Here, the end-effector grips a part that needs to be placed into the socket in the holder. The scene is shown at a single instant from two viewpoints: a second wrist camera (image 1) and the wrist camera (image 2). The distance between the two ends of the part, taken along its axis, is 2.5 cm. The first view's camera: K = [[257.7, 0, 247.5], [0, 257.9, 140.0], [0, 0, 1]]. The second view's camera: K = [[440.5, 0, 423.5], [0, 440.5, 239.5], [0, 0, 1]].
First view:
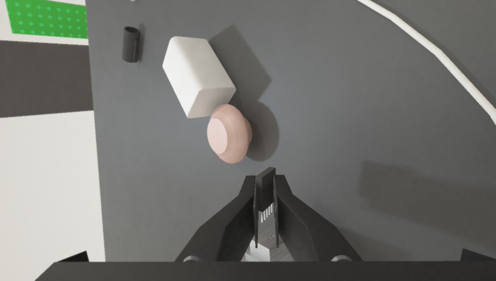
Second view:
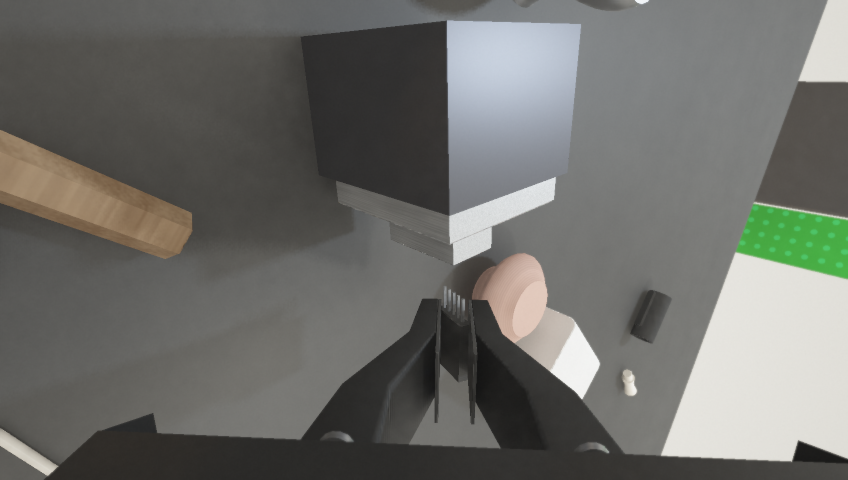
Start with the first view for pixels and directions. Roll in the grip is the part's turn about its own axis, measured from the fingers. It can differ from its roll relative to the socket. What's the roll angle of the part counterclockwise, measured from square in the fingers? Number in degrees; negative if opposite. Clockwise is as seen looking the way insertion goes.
-30
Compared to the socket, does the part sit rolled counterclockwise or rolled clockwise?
counterclockwise
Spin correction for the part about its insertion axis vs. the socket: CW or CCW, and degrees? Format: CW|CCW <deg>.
CW 16
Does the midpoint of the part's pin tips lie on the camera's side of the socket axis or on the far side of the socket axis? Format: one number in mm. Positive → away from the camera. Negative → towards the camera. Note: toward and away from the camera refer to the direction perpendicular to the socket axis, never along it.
-4.9
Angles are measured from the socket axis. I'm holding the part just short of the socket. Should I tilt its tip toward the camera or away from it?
Toward the camera.
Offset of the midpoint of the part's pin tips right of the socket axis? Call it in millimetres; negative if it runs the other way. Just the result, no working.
-3.9
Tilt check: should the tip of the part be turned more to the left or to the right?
right
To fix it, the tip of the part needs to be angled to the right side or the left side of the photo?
It needs to be angled to the right side.
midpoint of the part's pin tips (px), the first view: [267, 217]
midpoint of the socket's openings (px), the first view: [276, 234]
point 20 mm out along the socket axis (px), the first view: [273, 198]
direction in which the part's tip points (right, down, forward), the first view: [0.05, 0.96, 0.28]
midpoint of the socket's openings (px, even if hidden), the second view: [439, 244]
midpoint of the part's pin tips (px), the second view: [453, 292]
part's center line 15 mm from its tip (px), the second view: [452, 340]
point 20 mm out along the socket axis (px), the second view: [440, 306]
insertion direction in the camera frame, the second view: [-0.04, -0.92, -0.39]
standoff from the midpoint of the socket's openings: 12.5 mm
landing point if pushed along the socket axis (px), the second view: [453, 251]
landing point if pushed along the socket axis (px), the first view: [269, 239]
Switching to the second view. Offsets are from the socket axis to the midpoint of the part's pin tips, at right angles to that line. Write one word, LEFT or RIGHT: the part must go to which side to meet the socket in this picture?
LEFT
